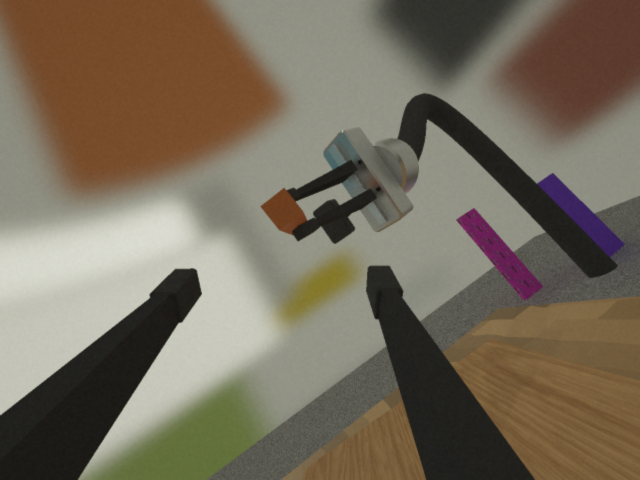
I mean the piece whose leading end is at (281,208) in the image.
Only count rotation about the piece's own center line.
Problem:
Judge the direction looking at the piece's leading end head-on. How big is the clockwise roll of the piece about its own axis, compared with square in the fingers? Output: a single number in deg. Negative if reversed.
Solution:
-5

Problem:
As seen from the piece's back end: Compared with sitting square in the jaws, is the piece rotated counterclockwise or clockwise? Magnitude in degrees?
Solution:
clockwise, 5°
